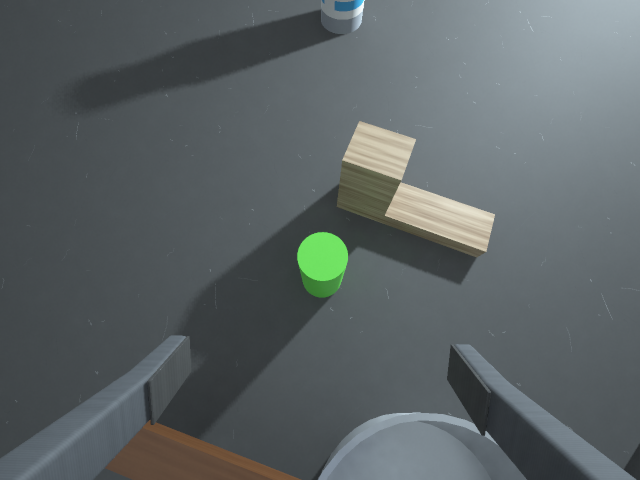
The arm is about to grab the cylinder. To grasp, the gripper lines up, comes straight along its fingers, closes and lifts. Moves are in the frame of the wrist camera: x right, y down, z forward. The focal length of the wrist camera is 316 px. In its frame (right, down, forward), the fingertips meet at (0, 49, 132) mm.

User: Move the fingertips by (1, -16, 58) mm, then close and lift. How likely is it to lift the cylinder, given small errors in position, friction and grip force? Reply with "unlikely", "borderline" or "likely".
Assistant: unlikely
